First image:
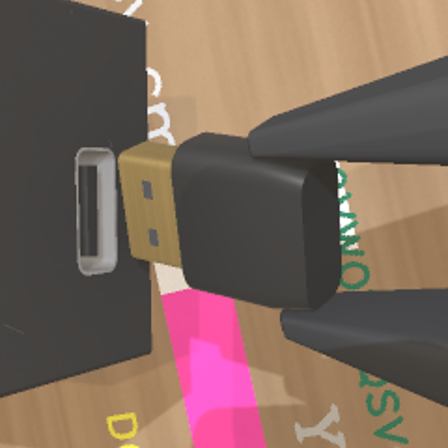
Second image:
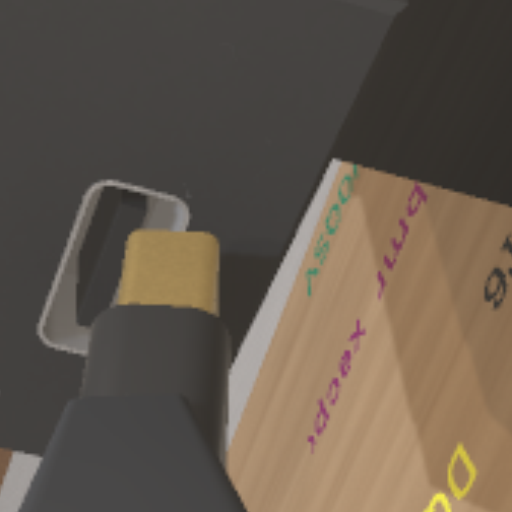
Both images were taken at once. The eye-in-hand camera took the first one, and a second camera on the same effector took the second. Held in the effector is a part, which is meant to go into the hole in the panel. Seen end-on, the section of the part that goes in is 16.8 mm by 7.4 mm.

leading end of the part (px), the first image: (139, 199)
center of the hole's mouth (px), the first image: (97, 210)
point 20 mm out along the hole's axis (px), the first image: (214, 211)
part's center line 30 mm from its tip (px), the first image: (313, 233)
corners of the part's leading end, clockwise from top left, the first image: (115, 154), (149, 138), (162, 241), (130, 260)
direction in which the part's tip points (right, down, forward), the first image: [-0.85, -0.16, 0.50]
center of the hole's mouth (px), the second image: (111, 275)
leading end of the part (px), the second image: (173, 304)
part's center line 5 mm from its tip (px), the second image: (168, 347)
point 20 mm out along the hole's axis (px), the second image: (114, 433)
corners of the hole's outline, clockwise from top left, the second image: (95, 180), (190, 205), (125, 360), (38, 340)
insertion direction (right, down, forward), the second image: [0.00, -0.71, 0.71]
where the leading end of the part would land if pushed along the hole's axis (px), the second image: (171, 275)
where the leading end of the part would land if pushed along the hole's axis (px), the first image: (118, 199)

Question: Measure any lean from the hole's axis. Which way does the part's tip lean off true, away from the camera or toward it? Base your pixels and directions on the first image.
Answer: Away

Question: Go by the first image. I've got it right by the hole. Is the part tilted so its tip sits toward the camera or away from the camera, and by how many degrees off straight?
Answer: Tip away from the camera, 4°

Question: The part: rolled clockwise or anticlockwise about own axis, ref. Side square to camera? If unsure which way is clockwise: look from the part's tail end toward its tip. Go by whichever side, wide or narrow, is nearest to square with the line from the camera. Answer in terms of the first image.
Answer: anticlockwise

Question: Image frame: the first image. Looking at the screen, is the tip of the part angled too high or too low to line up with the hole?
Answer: Too high

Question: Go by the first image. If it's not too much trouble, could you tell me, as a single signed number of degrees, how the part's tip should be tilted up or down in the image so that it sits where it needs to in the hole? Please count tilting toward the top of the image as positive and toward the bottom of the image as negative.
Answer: -9°

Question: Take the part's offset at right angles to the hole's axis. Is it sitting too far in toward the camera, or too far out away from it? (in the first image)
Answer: Too far out away from it

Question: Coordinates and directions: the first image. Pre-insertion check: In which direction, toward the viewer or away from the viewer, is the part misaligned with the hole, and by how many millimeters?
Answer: Away from the viewer, 5.0 mm

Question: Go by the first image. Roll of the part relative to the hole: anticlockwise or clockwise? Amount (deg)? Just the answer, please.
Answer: anticlockwise, 20 degrees

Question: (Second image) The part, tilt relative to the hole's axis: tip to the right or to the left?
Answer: right

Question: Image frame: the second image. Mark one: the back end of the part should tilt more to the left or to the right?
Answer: right
